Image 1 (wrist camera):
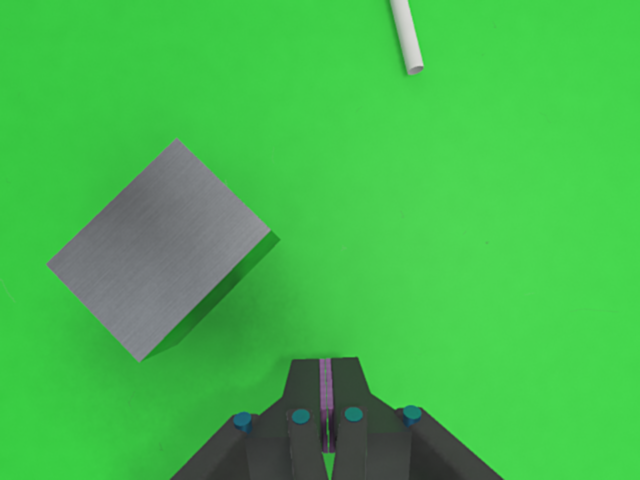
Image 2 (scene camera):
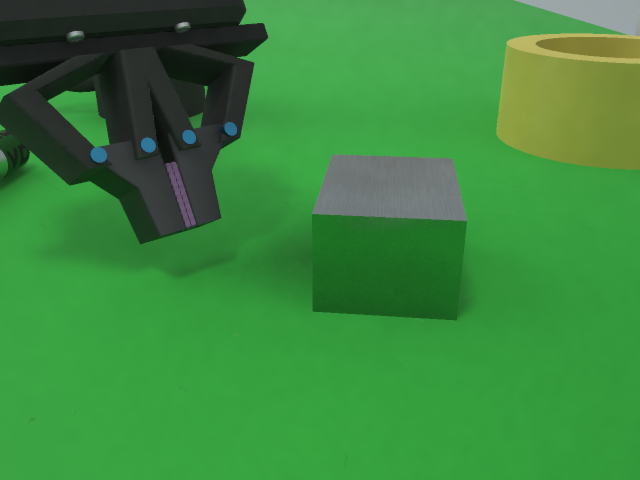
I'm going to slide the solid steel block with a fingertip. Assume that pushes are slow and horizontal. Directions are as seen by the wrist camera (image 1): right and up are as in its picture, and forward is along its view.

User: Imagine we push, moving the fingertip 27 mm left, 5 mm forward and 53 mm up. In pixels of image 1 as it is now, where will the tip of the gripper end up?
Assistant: (246, 220)

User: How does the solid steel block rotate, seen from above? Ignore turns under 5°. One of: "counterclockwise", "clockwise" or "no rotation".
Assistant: counterclockwise

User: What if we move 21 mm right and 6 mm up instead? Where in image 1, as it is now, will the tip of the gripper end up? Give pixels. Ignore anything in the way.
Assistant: (390, 361)

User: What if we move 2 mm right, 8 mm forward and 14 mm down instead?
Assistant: (330, 412)
